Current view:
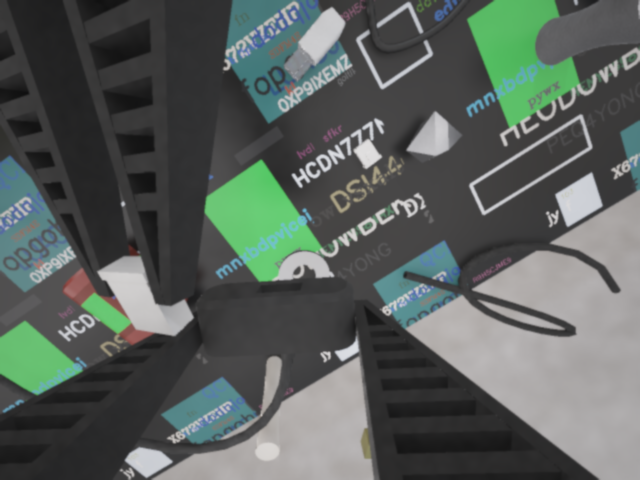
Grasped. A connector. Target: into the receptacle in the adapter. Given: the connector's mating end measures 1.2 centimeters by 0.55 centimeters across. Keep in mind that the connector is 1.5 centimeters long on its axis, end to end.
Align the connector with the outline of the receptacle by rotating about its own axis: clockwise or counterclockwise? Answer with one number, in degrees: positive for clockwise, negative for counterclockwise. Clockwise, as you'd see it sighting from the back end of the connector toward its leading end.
-21
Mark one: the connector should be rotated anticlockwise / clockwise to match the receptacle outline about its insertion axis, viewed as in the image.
anticlockwise
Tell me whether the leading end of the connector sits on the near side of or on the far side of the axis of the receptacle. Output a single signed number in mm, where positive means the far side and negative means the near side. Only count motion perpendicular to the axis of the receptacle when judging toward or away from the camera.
-11.4
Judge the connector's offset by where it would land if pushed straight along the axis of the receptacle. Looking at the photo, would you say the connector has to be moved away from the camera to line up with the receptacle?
Yes
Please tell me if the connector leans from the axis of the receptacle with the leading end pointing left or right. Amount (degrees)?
11 degrees right
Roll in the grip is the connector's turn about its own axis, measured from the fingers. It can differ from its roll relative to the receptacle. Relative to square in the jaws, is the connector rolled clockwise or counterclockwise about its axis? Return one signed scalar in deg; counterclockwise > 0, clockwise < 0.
0
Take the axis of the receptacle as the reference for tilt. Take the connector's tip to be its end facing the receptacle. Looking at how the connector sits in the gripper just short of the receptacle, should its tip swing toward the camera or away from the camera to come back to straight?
Its tip should swing 9° toward the camera.
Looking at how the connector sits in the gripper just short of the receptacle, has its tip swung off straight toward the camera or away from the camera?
Its tip has swung 9° away from the camera.
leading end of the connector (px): x=165, y=324
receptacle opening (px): x=279, y=287
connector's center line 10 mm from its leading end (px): x=144, y=287
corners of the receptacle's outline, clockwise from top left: x=260, y=285, x=302, y=282, x=300, y=290, x=255, y=293
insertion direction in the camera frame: [0.09, 0.97, 0.23]
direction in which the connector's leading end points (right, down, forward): [0.21, 0.88, 0.42]
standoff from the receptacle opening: 1.6 mm
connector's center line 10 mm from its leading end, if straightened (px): x=155, y=281
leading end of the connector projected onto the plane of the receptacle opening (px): x=166, y=330
